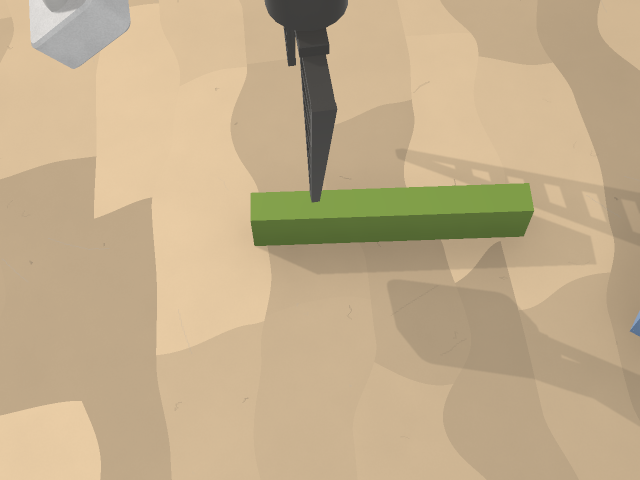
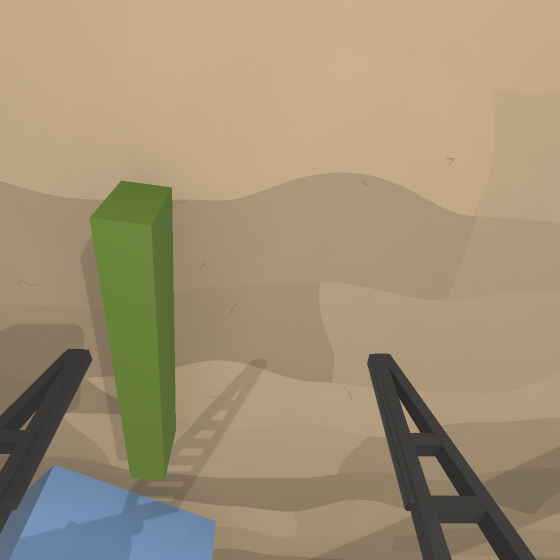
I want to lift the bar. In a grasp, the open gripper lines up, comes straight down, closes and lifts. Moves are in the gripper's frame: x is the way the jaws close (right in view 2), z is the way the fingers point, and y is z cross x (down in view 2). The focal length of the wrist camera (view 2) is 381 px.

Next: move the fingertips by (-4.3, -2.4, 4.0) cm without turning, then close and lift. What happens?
It's held firmly, and lifts cleanly.
